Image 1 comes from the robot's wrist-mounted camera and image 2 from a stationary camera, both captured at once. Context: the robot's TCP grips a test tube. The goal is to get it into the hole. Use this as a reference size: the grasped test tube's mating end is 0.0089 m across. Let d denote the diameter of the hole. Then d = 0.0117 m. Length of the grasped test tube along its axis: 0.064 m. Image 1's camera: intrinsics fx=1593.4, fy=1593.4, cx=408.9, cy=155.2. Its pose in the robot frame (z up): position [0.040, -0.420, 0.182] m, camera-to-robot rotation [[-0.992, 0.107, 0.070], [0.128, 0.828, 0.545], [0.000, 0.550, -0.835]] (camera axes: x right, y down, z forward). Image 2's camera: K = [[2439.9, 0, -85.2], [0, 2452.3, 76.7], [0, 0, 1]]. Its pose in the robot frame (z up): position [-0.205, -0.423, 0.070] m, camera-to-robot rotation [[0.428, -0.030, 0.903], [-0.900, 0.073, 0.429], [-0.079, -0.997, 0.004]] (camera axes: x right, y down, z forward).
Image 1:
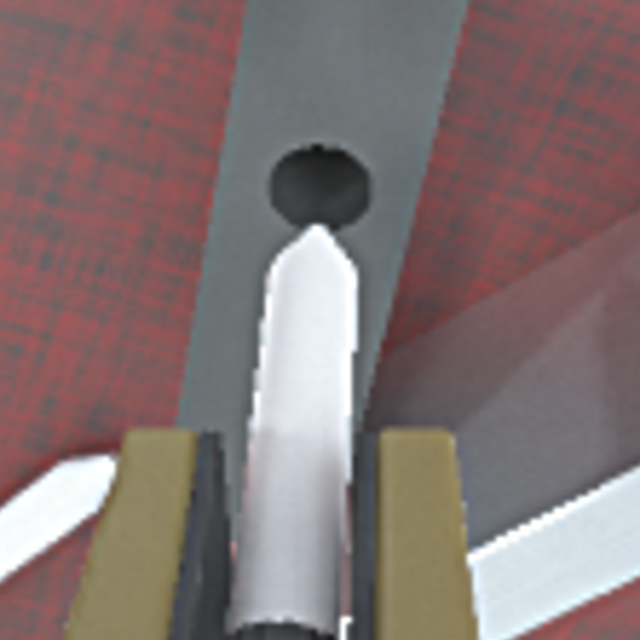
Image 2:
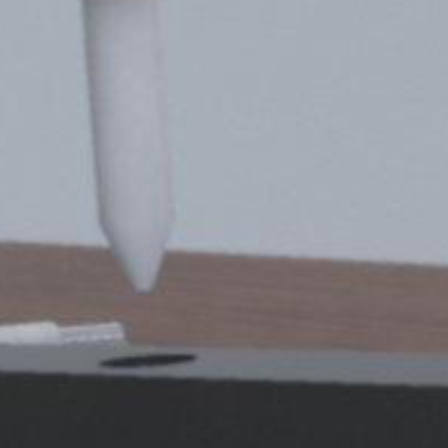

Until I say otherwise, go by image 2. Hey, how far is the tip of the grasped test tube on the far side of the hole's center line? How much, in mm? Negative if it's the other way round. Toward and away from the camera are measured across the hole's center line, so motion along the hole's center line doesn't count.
0.0
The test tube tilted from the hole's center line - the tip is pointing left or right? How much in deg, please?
0 degrees
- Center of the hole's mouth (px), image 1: (320, 189)
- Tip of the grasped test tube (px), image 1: (316, 233)
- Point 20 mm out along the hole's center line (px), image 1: (310, 303)
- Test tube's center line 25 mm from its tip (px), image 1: (303, 392)
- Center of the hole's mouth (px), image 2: (147, 360)
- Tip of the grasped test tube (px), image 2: (142, 289)
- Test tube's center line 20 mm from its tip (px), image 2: (128, 117)
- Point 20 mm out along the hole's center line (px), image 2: (134, 188)
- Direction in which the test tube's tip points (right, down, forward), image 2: [0.08, 1.00, 0.00]
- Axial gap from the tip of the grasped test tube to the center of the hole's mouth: 8.3 mm
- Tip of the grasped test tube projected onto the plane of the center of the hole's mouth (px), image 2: (147, 360)
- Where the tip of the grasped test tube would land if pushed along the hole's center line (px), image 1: (320, 189)
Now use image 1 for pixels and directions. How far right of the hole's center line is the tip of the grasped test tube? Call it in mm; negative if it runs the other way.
0.0
